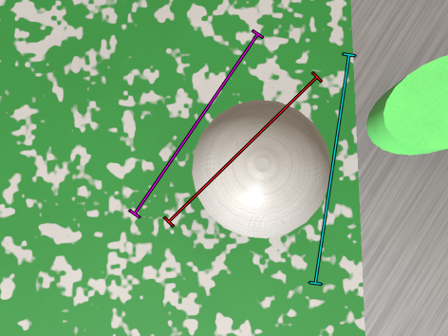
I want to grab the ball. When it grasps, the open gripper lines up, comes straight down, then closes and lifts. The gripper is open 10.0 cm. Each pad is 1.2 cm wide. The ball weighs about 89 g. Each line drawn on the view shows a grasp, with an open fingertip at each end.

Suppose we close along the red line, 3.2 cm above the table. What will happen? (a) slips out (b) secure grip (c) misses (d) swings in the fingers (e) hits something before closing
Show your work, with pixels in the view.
Open fingertips: (168, 221) and (317, 77)
Way in: clear.
The fingers overlap it by 3.3 cm from their tips.
Width at the pads: 6.4 cm
Once gripped, the pads press on it about 10° from head-on.
Weight: about 89 g
Center of mass: (261, 168), 1.3 cm horizontally from the middle of where it's gripped
The pads can hold that.
Answer: b
